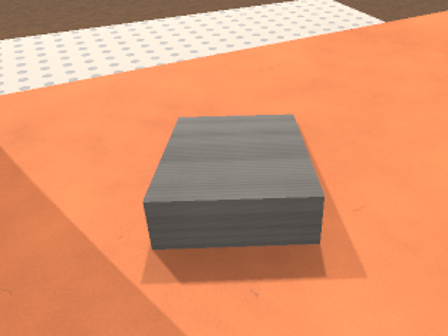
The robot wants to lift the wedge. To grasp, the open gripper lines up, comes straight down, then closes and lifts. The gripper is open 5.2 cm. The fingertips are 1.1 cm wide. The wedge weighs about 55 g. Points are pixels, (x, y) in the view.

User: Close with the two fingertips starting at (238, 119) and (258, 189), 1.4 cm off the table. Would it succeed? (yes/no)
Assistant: no
